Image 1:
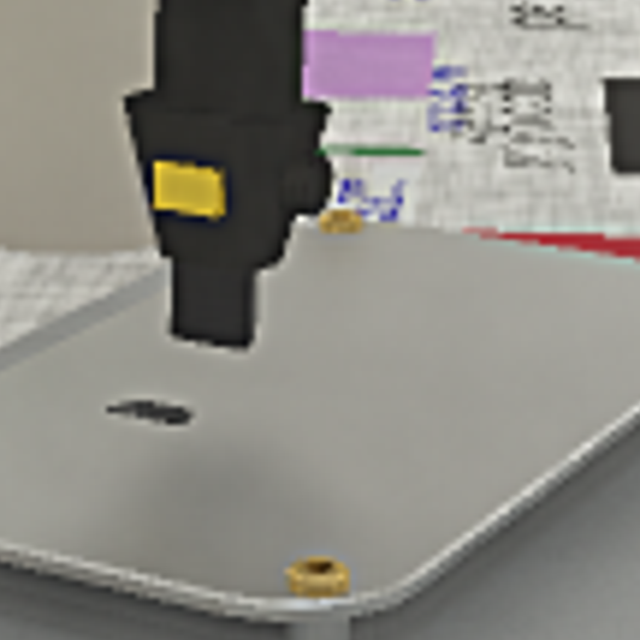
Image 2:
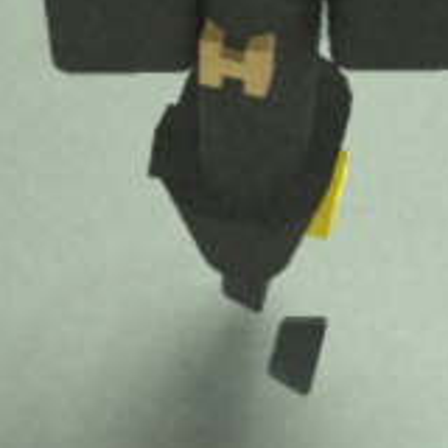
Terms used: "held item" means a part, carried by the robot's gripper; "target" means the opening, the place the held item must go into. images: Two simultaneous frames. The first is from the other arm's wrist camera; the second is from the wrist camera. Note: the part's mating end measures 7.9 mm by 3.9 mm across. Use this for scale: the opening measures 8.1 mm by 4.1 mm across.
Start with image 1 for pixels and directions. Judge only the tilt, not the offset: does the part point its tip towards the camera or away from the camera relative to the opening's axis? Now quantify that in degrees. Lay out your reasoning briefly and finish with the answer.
Tip at (217, 339)
20 mm back along its center line: (226, 111)
If it were straight, that would be at (219, 113)
The difference has a component of 2.6 px away from the camera
At about 2.87 px/mm, that's 2.6 / 2.87 = 0.9 mm
Its top leans asin(0.9 / 20) = 3° that way, so its tip points towards the camera
Final answer: Towards, 3 degrees

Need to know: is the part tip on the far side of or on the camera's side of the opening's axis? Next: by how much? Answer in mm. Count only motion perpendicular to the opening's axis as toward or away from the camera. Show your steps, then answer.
Image 1: tip at (217, 339), opening at (154, 411)
Image 2: tip at (250, 272), opening at (296, 350)
Let g be the gap along the axis, d the offset away from image 1's camera, and s the offset to the right in image 1
s ≈ 5.5 mm
In image 1 it looks 6.2 mm out along the axis: 0.94 g + 0.34 d = 6.2
In image 2 it looks -5.3 mm across the axis (right is positive): -0.88 d - 0.47 s = -5.3
Solving: g = 5.5 mm, d = 3.1 mm
Final answer: Far side, 3.1 mm

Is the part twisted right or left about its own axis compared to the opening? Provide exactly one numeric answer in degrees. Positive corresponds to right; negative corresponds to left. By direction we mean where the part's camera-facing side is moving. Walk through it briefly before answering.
Across its tip, its midline runs from (179, 332) to (255, 347)
Matched to the opening, that would run from (179, 332) to (255, 347)
So it's rolled about 0°
Final answer: 0

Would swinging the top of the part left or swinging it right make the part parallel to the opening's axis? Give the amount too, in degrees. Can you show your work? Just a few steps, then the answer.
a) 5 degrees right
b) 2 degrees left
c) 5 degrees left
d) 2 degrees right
Tip at (217, 339)
20 mm back along its center line: (226, 111)
If it were straight, that would be at (219, 113)
The difference has a component of 6.5 px right
At about 11.73 px/mm, that's 6.5 / 11.73 = 0.6 mm
Its top leans asin(0.6 / 20) = 2° that way, so its tip points left
Final answer: b
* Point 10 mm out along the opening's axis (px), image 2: (308, 294)
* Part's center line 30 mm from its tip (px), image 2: (260, 48)
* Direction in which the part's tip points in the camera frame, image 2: [0.01, 0.61, 0.79]
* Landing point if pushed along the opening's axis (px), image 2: (246, 304)
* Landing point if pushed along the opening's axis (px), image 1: (216, 400)

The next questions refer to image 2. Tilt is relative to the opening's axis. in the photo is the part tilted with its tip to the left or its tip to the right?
right

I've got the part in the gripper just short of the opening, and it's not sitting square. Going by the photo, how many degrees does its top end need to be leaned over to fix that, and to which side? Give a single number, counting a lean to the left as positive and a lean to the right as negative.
-3°
